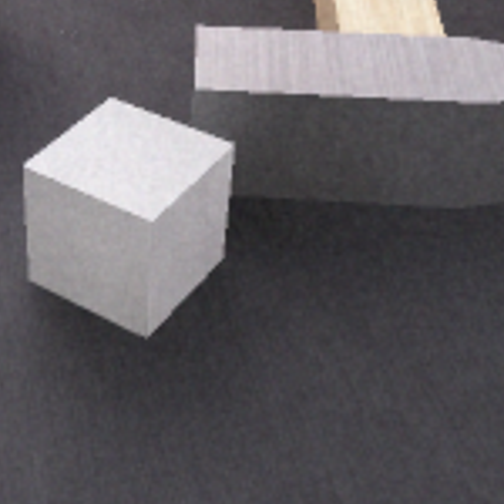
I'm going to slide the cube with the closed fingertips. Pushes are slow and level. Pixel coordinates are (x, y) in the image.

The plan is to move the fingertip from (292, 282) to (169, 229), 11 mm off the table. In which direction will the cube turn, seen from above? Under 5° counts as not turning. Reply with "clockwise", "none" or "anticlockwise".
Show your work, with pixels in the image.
In the image, it goes mostly left.
The center of mass is at (128, 214). Projected to the push's height, it's at (127, 228).
The push's line passes above the center of mass.
Pushing left, above the center of mass, turns it counterclockwise.
Answer: anticlockwise
